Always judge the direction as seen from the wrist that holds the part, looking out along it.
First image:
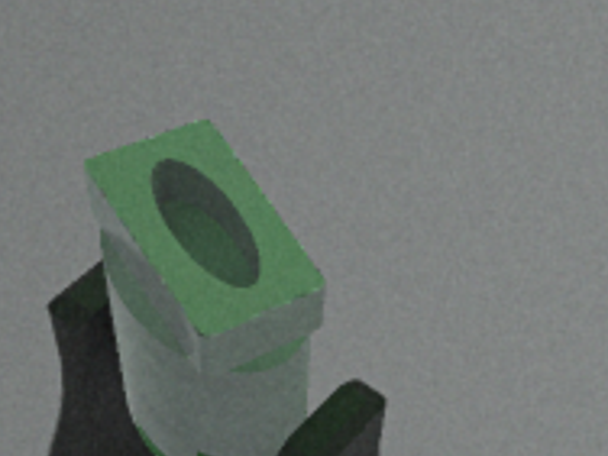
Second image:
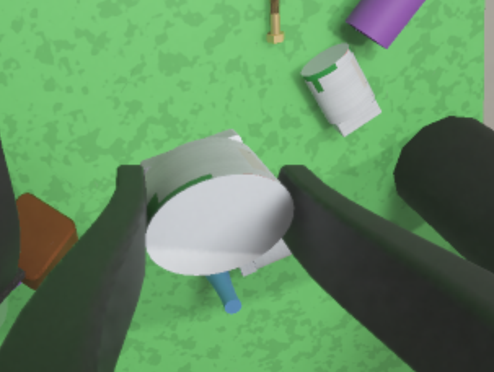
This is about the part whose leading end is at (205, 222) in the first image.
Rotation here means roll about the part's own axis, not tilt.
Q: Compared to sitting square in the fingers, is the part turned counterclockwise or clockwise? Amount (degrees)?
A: Counterclockwise, 20°
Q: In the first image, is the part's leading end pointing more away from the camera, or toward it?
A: Toward
